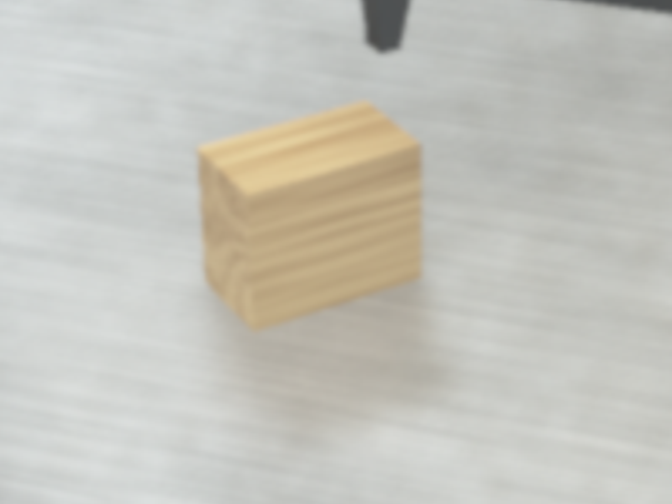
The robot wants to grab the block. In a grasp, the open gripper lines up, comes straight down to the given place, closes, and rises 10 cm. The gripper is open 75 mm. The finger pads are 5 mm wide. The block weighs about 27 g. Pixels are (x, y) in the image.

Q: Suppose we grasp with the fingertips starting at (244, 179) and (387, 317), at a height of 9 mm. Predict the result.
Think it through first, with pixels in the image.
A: Way in: clear.
The fingers overlap it by 28 mm from their tips.
Width at the pads: 25 mm
Once gripped, the pads press on it head-on.
Weight: about 27 g
Center of mass: (311, 213), 0 mm horizontally from the middle of where it's gripped
The pads can hold that.
Answer: It's held firmly, and lifts cleanly.
